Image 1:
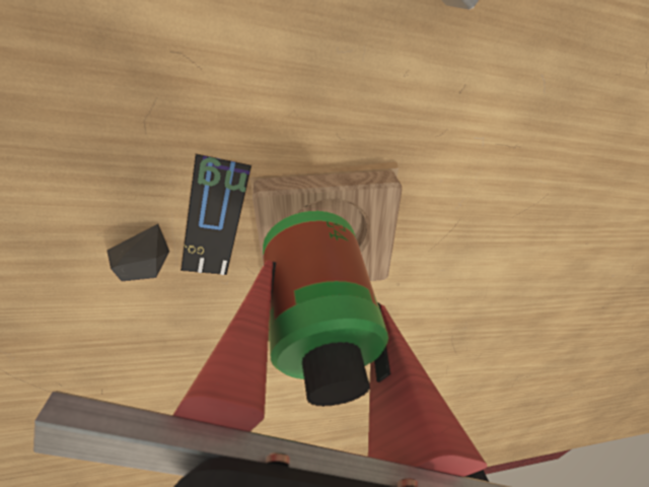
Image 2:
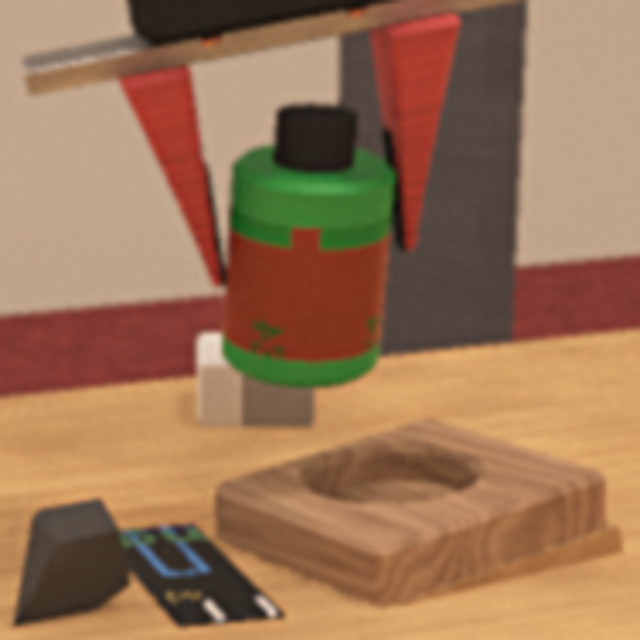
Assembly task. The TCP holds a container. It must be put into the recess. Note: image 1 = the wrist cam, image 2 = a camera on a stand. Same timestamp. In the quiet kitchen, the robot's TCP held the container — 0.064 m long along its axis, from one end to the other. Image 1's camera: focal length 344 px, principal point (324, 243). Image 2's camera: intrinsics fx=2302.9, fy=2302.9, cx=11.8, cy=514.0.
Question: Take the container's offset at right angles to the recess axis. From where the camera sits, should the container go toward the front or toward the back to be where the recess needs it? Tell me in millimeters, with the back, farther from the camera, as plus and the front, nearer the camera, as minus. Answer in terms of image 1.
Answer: +20 mm
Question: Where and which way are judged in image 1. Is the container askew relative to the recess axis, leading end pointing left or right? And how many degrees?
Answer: left, 2 deg
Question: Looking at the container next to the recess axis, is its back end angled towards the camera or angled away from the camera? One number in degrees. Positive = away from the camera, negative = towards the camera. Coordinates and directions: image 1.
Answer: 8
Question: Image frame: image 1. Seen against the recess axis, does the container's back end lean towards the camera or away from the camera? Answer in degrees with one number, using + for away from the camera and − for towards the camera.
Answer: 8
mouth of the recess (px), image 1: (328, 235)
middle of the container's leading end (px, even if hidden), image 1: (308, 242)
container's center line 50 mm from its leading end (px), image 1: (330, 352)
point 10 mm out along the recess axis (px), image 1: (331, 247)
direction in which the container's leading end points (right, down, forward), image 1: [-0.17, -0.72, 0.67]
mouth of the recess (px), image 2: (391, 472)
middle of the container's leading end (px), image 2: (298, 362)
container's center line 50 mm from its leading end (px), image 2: (312, 168)
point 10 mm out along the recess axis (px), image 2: (389, 434)
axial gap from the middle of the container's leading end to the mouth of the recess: 28 mm
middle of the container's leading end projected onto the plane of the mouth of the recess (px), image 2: (304, 467)
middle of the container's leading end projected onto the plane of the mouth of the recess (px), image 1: (303, 206)
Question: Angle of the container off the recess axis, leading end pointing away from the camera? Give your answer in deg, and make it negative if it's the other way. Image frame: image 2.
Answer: 4
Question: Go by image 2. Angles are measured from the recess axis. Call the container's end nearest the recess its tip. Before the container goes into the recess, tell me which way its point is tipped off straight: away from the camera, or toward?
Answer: Away
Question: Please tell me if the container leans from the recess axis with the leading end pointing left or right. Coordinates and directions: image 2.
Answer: left
